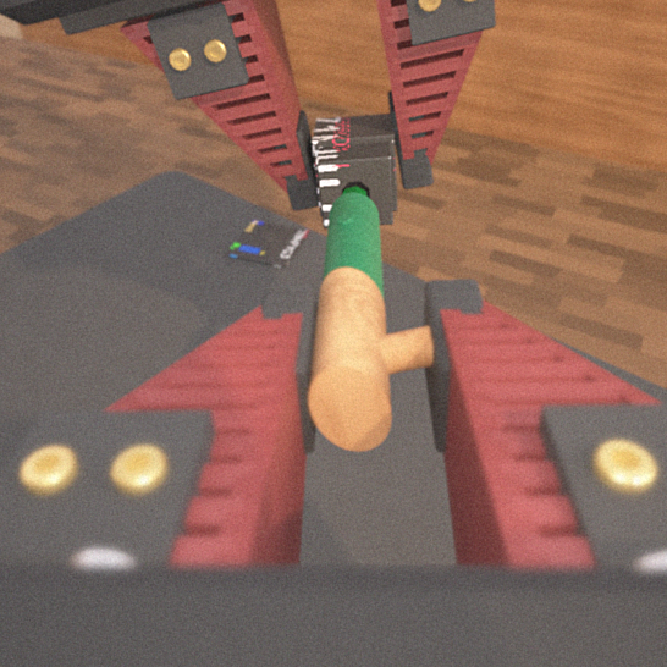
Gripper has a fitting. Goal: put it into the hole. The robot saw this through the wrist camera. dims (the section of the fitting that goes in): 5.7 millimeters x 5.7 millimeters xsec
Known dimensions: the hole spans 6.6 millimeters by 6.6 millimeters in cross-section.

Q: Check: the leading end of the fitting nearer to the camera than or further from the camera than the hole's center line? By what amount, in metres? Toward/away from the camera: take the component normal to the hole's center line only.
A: nearer, 0.0028 m

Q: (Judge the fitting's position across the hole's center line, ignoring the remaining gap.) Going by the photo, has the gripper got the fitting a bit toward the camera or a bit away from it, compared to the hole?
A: A bit toward the camera, 2.8 mm.

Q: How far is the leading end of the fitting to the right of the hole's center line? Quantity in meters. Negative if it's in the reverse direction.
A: -0.0003

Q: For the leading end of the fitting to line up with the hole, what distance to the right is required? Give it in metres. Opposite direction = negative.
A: 0.0003
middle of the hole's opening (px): x=355, y=194
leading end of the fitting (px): x=354, y=198
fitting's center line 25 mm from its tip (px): x=353, y=252
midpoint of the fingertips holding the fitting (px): x=371, y=322
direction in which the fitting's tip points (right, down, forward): [0.05, -0.55, 0.84]
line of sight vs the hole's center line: 23°
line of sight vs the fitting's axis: 23°
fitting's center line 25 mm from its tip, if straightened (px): x=353, y=252
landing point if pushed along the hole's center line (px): x=354, y=183
